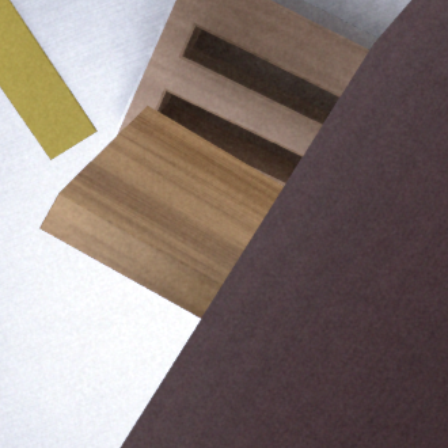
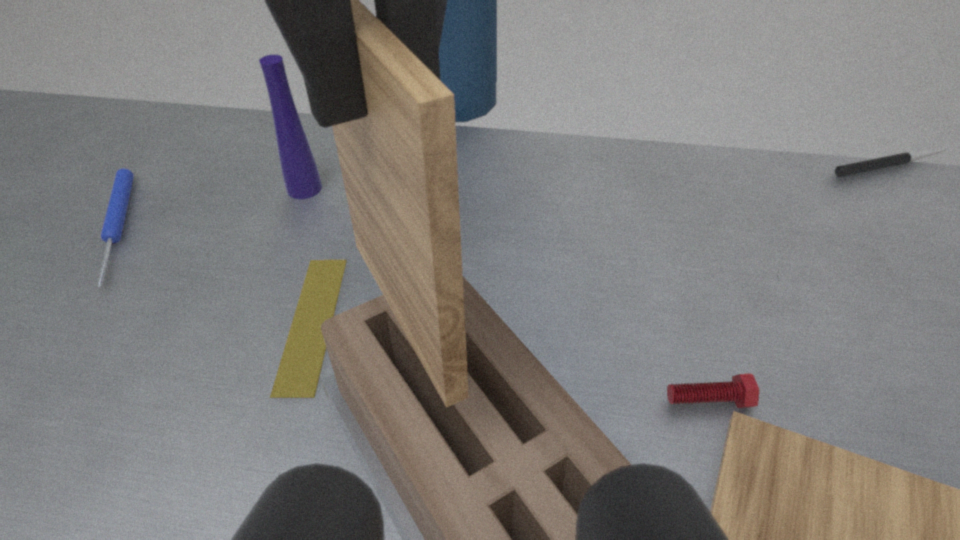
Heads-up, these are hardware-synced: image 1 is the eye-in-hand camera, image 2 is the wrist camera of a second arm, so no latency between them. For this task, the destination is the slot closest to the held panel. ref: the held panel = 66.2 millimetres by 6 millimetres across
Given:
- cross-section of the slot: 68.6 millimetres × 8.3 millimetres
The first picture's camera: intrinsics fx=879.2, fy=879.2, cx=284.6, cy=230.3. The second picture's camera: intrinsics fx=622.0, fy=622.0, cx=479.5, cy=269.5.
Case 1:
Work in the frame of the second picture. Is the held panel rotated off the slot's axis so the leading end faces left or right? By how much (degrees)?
0.1° left
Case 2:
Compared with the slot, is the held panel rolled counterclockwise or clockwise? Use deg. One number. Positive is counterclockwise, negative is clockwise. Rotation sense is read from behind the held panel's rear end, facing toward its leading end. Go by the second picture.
-5.4
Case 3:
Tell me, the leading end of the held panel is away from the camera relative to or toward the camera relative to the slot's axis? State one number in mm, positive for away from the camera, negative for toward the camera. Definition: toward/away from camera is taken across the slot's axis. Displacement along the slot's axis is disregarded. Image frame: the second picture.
1.5
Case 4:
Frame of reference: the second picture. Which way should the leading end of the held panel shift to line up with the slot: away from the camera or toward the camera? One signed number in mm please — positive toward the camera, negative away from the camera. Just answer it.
1.5
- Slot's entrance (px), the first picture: (278, 163)
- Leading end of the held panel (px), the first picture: (267, 191)
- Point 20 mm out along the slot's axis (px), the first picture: (278, 180)
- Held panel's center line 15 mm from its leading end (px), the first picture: (266, 208)
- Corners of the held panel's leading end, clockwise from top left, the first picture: (147, 105), (394, 252), (380, 272), (134, 127)
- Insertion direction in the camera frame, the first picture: [0.00, -0.28, 0.96]
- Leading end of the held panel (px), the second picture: (406, 314)
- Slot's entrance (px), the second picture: (422, 382)
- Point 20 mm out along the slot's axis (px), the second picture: (416, 341)
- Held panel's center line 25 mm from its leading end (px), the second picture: (396, 247)
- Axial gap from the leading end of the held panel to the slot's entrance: 30.5 mm
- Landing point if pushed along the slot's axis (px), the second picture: (415, 379)
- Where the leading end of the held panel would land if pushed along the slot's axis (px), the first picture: (269, 163)
